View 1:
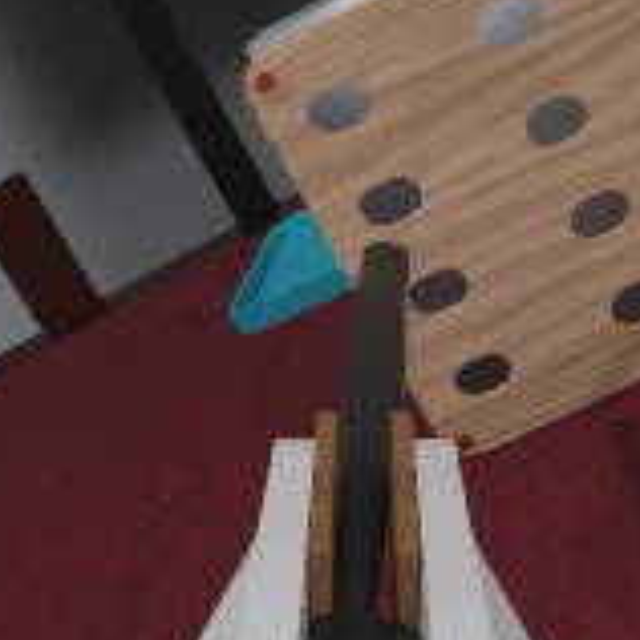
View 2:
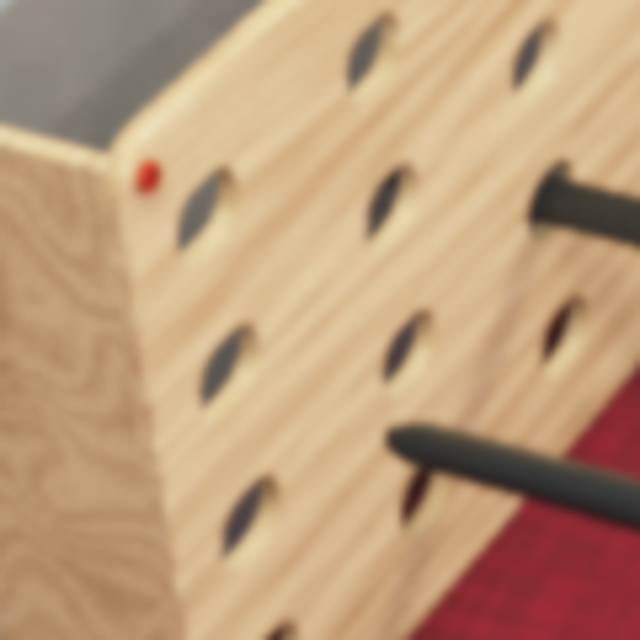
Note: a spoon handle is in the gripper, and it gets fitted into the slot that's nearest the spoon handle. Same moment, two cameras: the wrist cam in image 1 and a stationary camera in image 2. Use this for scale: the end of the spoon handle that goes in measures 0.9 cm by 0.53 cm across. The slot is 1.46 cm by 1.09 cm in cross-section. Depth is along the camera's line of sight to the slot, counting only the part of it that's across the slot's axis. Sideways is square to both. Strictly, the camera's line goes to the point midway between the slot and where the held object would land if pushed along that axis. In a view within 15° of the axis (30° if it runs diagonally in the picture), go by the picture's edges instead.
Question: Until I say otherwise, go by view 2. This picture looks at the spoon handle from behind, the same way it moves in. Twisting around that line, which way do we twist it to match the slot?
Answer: Counterclockwise.
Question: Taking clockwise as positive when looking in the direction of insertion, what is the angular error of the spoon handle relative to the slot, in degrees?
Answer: 27°
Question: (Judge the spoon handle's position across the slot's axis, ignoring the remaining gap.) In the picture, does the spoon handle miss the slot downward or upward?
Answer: It misses downward in the picture.
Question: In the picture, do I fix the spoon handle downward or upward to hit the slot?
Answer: Fix it upward in the picture.
